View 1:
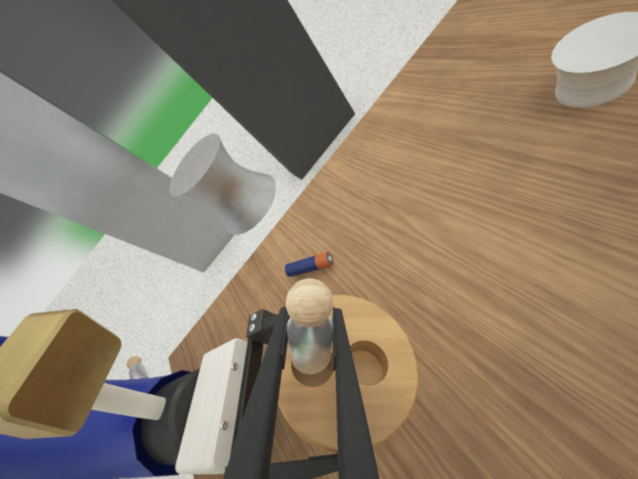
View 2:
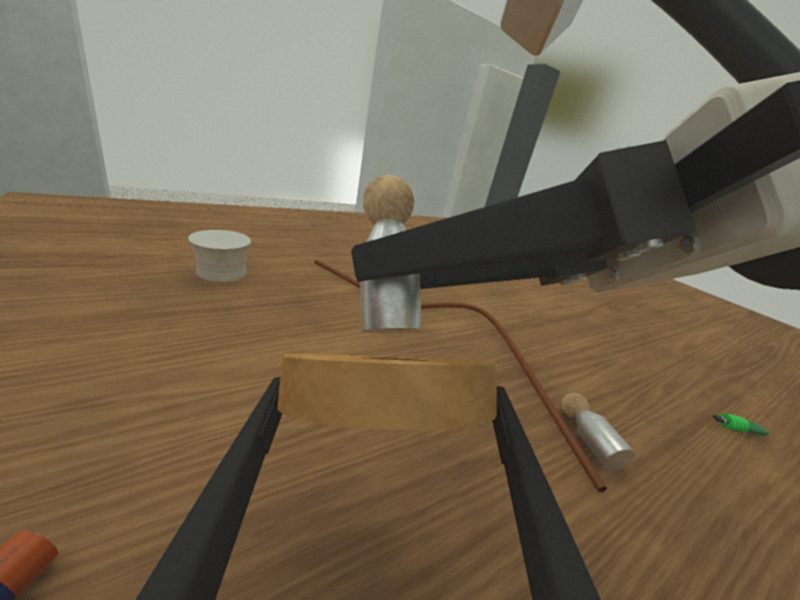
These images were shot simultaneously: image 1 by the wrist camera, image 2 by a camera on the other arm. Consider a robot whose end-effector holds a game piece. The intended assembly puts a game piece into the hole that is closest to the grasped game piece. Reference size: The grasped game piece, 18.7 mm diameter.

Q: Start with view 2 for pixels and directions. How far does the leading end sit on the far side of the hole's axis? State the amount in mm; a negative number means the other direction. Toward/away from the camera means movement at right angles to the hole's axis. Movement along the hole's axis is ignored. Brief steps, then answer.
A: View 2: leading end at [391, 331], hole at [394, 359]
View 1: leading end at [310, 353], hole at [312, 362]
Let g be the gap along the axis, d the offset away from view 2's camera, and s the offset to the right in view 2
s ≈ -1.5 mm
In view 2 it looks 8.3 mm out along the axis: 1.0 g + 0.02 d = 8.3
In view 1 it looks -1.0 mm across the axis (right is positive): 1.0 d + 0.03 s = -1.0
Solving: g = 8.3 mm, d = -1.0 mm
So: -1.0

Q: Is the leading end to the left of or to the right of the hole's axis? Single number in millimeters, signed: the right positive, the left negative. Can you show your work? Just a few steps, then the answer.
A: Leading end at [391, 331], hole at [394, 359]
Gap along the axis ≈ 8.3 mm
Pushed straight in, it lands at [390, 359]
Its miss has a component of 4.9 px to the left
Scale that way ≈ 3.28 px/mm
Offset = 4.9 / 3.28 = 1.5 mm
So: -1.5

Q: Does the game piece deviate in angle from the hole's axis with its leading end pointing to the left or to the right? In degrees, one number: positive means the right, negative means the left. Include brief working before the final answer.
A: Leading end at [391, 331]
50 mm back along its center line: [388, 179]
If it were straight, that would be at [398, 179]
The difference has a component of 10.0 px to the left
At about 3.04 px/mm, that's 10.0 / 3.04 = 3.3 mm
Its back end leans asin(3.3 / 50) = 4° that way, so its leading end points to the right
So: 4
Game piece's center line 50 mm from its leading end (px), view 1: [309, 288]
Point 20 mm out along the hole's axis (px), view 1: [312, 346]
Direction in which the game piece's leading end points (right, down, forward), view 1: [-0.01, 0.72, 0.69]
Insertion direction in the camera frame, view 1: [-0.02, 0.68, 0.74]
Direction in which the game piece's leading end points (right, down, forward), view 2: [0.03, 0.99, -0.15]
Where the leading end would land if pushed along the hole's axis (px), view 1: [310, 359]
